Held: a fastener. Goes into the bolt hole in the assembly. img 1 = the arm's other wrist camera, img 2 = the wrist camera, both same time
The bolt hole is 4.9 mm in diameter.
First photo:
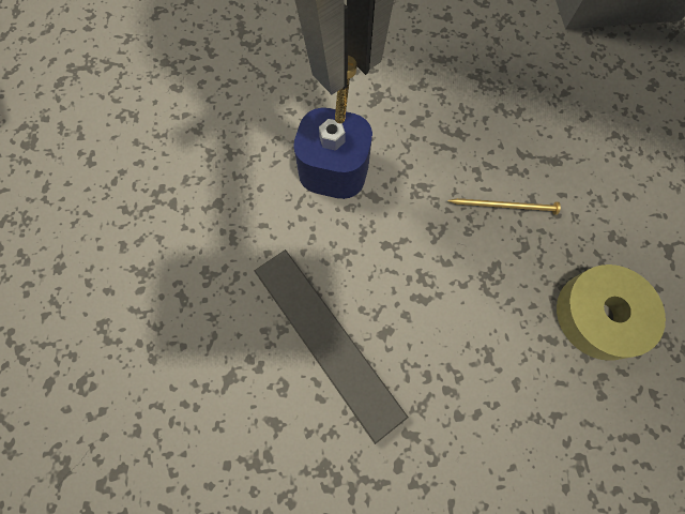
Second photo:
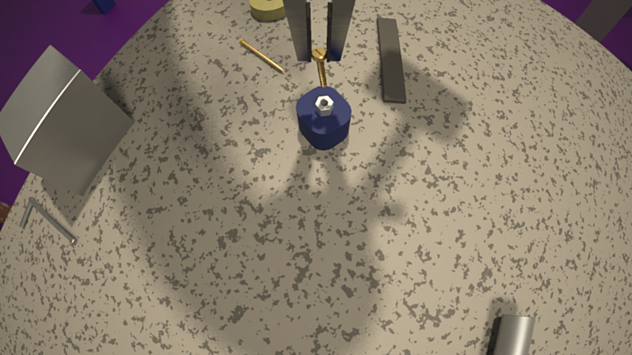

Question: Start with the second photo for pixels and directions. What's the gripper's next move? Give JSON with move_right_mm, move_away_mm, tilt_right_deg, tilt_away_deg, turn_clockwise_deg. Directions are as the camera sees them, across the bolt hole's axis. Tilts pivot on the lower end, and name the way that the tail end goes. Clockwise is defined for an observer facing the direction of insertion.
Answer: {"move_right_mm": 0.2, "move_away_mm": -5.0, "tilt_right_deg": 5, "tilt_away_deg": 0, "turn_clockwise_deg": 0}
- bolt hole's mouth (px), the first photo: (331, 129)
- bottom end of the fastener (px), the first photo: (339, 119)
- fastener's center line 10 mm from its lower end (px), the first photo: (341, 102)
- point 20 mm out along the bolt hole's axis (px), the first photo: (331, 97)
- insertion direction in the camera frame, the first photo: [-0.01, 0.32, 0.95]
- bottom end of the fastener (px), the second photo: (323, 84)
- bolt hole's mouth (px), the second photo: (324, 102)
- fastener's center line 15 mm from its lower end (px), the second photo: (321, 68)
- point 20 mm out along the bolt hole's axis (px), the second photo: (324, 83)
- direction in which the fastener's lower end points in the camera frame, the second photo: [0.11, 0.31, 0.94]
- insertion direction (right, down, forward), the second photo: [0.03, 0.31, 0.95]
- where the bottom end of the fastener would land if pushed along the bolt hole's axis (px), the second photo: (323, 95)
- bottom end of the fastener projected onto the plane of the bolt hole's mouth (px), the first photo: (339, 137)
